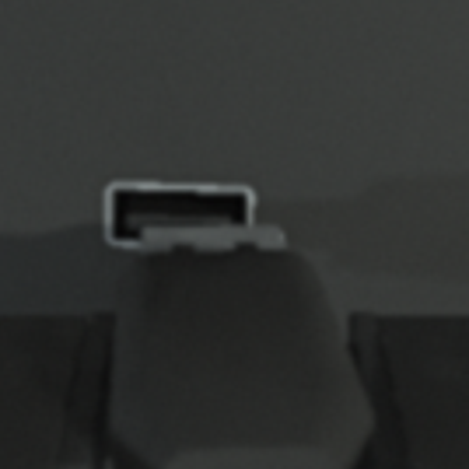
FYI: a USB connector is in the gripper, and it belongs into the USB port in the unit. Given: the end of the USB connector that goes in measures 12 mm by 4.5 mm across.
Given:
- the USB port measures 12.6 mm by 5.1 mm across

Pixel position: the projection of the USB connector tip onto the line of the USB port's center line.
[178, 237]
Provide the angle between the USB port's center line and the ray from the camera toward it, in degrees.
16°
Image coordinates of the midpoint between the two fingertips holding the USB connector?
[232, 349]
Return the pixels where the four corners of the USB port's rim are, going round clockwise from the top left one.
[110, 187], [249, 191], [246, 245], [110, 241]
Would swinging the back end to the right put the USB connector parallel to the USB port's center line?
No
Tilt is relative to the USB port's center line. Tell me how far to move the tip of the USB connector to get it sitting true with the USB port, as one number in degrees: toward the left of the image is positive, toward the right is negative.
-2°
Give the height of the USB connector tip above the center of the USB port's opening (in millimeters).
6.4 mm
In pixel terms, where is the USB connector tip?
[211, 250]
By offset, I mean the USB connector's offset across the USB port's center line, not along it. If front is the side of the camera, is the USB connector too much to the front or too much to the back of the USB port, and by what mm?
Too much to the back, 1.3 mm.
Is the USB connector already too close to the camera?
No
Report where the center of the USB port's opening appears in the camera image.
[179, 216]
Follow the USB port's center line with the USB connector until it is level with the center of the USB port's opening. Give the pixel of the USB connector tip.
[210, 229]
